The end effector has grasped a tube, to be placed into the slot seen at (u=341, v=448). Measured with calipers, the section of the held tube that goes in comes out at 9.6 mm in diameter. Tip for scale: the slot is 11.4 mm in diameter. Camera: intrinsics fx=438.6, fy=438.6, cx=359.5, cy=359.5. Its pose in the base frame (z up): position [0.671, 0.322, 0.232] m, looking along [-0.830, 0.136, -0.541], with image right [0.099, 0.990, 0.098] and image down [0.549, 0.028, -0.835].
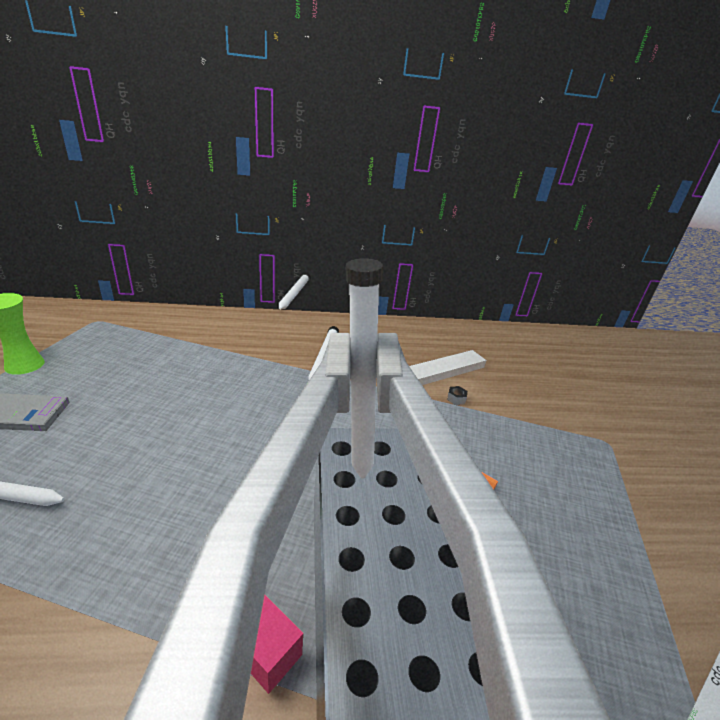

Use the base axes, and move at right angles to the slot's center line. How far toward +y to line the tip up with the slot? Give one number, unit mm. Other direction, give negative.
-5

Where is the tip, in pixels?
(362, 476)

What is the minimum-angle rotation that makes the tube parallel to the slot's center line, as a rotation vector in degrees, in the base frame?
[-6, 0, 0]

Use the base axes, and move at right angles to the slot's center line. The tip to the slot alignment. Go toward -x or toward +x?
-x

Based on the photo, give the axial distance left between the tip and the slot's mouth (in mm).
26

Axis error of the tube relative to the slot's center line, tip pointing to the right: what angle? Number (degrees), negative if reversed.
5

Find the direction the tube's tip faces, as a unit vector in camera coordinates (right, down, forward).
[0.00, 0.84, 0.55]

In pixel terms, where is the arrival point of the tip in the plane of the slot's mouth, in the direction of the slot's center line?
(357, 514)

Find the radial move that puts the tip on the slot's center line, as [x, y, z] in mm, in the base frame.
[-43.3, -4.6, 0.0]

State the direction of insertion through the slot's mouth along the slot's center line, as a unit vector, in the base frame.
[0.00, 0.00, -1.00]

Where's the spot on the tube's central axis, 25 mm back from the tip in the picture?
(363, 434)

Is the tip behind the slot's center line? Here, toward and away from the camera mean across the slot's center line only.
no

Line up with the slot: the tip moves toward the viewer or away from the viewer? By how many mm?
42 mm away

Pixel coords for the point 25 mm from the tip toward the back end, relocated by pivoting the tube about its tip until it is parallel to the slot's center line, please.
(368, 434)
